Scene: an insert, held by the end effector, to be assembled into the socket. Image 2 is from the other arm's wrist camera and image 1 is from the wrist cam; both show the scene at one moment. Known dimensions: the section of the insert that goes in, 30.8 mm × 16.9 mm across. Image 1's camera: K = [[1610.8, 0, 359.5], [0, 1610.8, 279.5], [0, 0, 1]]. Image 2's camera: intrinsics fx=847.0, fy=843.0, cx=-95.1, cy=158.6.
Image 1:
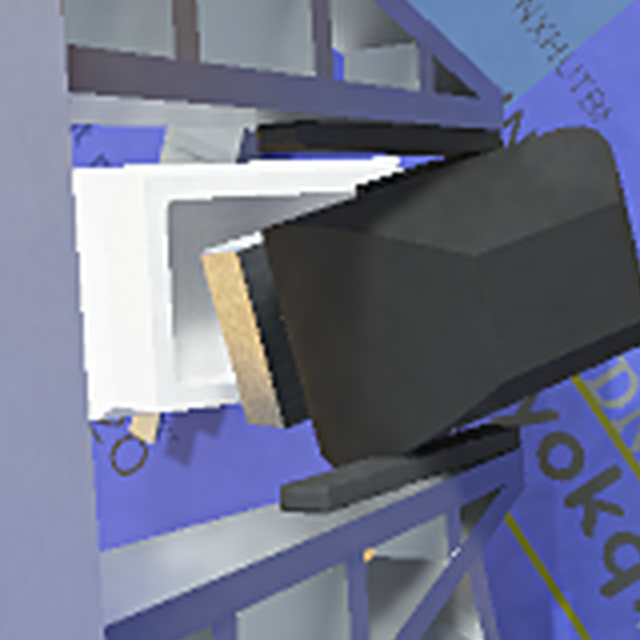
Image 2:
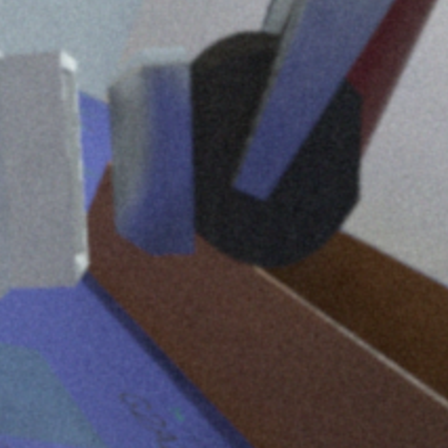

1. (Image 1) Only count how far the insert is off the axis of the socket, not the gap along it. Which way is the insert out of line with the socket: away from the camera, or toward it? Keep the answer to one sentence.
It is out of line toward the camera.
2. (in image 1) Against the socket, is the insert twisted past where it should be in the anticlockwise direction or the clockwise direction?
anticlockwise
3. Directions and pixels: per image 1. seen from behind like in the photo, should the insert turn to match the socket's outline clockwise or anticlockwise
clockwise
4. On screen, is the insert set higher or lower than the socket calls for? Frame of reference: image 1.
lower
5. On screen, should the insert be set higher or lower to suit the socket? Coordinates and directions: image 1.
higher
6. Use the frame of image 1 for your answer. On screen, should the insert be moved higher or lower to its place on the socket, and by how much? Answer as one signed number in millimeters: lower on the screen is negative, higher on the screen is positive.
+1 mm
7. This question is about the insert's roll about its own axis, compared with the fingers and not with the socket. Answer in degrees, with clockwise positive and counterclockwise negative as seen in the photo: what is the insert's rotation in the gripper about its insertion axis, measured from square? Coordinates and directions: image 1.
-13°
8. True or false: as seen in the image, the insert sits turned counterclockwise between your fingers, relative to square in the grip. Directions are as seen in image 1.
True
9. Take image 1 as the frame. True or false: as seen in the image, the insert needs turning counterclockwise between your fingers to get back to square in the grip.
False
